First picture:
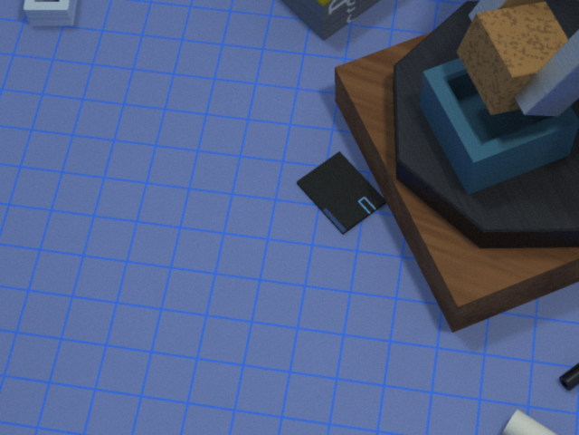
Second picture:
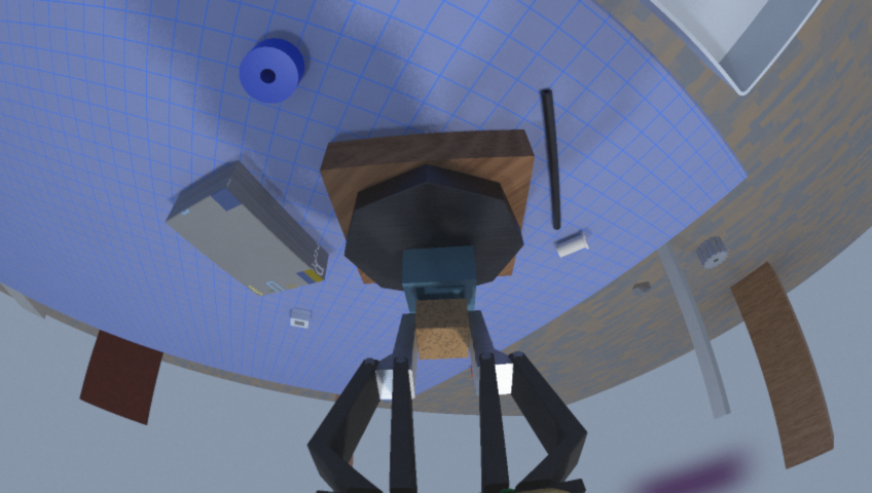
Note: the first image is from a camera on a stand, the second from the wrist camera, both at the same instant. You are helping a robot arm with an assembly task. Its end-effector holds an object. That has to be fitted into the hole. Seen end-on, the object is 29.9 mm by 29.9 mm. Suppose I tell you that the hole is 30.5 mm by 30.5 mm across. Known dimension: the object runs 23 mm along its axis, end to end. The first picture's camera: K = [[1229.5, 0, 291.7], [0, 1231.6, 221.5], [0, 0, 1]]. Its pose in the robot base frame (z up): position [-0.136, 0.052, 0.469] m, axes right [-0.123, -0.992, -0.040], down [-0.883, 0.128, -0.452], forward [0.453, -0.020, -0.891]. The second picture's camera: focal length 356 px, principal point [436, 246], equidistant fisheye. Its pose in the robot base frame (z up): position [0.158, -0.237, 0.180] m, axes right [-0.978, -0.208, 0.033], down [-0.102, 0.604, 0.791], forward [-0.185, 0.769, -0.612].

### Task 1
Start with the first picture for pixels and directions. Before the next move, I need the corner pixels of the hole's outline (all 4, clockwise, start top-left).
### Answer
[446, 79], [518, 52], [555, 113], [482, 141]
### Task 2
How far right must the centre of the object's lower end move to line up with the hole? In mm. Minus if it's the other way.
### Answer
-1
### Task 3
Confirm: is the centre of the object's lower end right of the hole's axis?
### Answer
Yes
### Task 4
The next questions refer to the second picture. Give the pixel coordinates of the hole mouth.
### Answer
[441, 299]
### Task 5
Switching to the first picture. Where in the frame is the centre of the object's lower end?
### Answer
[507, 77]
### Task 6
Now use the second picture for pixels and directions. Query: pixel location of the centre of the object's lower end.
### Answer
[441, 315]
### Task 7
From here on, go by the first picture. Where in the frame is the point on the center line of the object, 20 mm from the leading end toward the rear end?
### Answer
[527, 42]
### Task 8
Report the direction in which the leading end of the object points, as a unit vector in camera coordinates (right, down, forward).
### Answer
[-0.21, 0.53, 0.82]
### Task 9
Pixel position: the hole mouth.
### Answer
[500, 96]
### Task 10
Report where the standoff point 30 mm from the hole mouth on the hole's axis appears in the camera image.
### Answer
[509, 50]
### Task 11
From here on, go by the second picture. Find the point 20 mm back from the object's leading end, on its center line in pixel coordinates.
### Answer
[442, 340]
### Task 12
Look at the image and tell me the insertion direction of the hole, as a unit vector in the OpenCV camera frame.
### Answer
[-0.03, -0.79, 0.61]
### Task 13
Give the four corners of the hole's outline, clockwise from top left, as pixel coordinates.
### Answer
[414, 288], [465, 286], [464, 309], [419, 311]
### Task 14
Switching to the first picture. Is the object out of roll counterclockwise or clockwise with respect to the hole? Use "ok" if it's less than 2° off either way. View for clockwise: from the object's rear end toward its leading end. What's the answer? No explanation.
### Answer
ok
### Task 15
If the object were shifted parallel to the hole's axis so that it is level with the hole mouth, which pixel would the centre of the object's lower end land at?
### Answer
[503, 95]
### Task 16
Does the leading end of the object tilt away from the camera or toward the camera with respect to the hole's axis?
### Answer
Toward
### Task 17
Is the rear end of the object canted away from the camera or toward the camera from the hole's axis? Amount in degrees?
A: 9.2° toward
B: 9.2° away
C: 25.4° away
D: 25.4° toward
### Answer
B
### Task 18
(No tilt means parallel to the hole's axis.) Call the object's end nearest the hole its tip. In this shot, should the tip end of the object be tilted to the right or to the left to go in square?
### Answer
It should be tilted to the right.
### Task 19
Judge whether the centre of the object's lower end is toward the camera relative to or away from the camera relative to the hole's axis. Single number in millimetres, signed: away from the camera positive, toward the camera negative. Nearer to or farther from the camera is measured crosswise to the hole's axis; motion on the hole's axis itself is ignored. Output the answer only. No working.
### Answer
1
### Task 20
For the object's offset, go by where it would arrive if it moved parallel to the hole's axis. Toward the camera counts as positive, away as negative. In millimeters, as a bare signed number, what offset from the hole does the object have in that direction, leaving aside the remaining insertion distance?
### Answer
-1
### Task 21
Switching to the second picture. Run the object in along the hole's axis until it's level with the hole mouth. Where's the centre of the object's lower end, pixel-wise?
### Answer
[441, 298]
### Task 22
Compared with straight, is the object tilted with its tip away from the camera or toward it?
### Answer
It's tilted with its tip away from the camera.
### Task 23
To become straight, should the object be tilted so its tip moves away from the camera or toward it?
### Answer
It should be tilted so its tip moves toward the camera.
